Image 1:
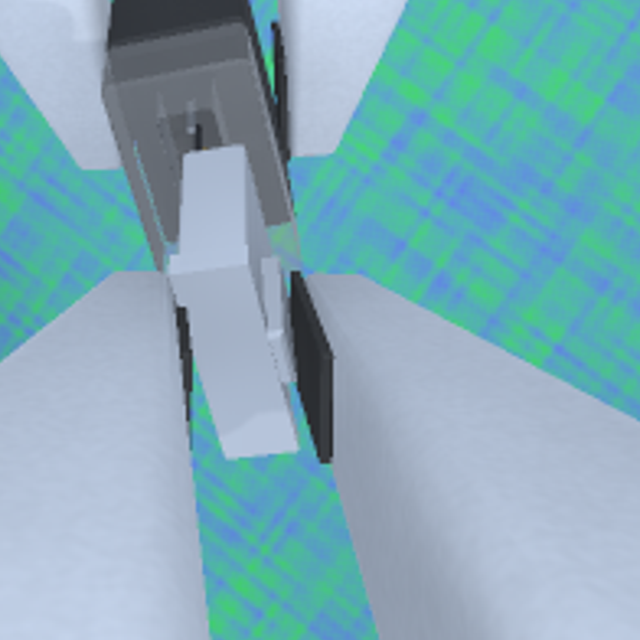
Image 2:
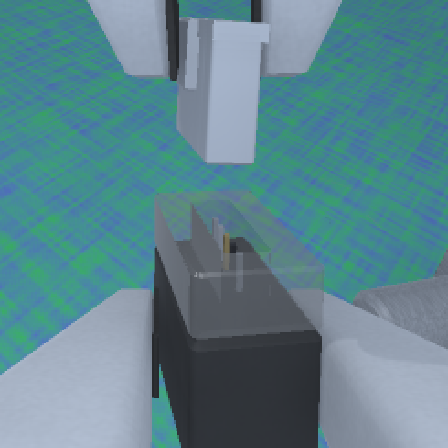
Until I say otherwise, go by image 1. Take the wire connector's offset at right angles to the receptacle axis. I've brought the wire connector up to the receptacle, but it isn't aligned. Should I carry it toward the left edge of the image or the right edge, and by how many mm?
The left edge, 2.6 mm
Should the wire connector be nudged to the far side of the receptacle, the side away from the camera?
Yes
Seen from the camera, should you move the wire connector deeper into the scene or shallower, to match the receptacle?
Deeper
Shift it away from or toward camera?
Away
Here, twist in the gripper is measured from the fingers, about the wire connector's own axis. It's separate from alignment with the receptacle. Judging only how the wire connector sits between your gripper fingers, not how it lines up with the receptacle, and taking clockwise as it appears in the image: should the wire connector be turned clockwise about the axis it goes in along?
Yes
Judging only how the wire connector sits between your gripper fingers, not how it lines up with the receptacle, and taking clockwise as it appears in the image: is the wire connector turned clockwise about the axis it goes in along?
No
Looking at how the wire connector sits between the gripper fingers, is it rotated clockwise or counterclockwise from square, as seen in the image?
Counterclockwise
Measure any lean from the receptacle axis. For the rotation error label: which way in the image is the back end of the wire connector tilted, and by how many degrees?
Left, 2°
